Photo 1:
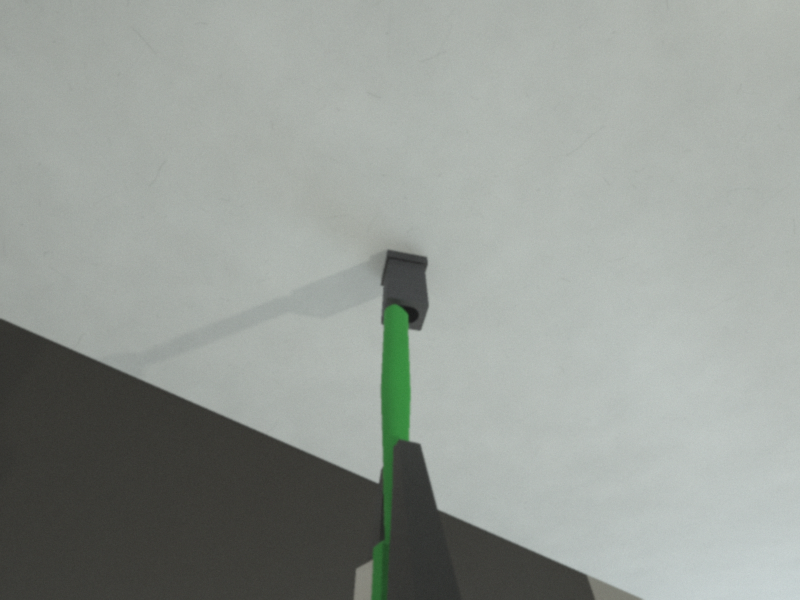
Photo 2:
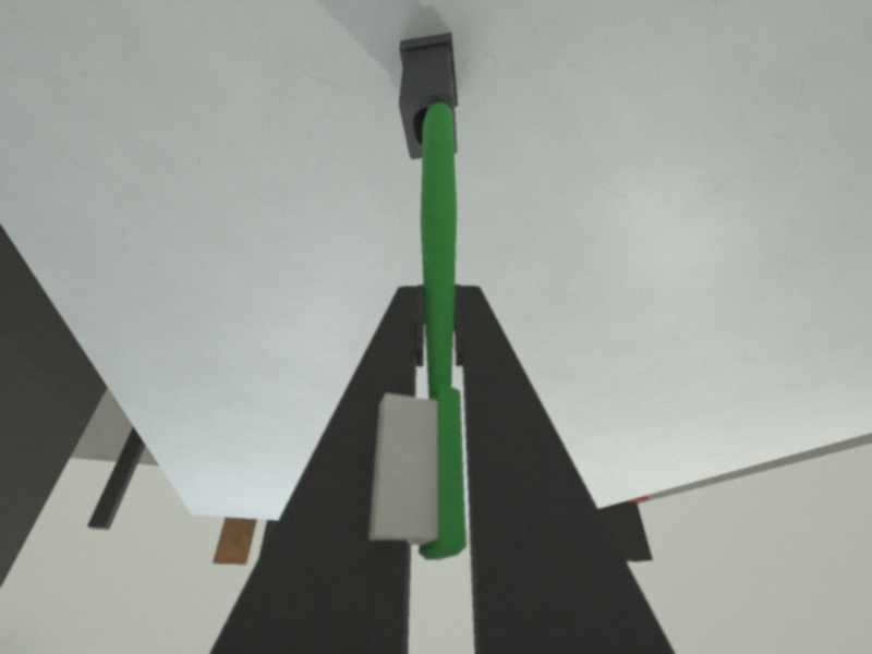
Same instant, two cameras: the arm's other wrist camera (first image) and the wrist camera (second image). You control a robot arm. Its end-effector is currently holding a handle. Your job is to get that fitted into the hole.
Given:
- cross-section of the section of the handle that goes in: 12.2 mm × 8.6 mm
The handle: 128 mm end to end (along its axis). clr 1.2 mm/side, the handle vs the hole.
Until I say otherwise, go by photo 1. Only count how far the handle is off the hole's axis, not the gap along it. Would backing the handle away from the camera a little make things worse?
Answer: No
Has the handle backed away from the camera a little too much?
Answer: No
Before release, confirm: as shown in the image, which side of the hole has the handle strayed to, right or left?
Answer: Left
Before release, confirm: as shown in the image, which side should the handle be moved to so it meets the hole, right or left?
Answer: Right
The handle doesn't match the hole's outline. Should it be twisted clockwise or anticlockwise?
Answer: anticlockwise
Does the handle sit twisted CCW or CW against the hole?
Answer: It sits twisted 26° CW.
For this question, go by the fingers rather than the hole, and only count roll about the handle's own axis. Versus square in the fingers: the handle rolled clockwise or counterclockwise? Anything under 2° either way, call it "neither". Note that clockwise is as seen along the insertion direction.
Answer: clockwise
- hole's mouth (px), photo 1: (404, 314)
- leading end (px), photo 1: (396, 309)
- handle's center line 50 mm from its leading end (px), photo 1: (395, 389)
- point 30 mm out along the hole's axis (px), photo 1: (405, 356)
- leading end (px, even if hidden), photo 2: (437, 115)
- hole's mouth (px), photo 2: (429, 128)
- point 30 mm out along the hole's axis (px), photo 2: (428, 180)
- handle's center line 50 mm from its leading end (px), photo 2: (438, 213)
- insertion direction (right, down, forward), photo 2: [0.00, -0.82, 0.58]
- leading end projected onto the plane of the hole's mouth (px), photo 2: (437, 112)
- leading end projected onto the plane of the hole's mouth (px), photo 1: (396, 307)
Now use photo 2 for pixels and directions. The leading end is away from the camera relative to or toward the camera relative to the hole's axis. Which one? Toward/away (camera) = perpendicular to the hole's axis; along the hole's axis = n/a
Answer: toward
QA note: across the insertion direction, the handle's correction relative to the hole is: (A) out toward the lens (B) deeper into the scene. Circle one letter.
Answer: B
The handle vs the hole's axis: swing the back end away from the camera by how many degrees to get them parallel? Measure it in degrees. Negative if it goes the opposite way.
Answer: 0
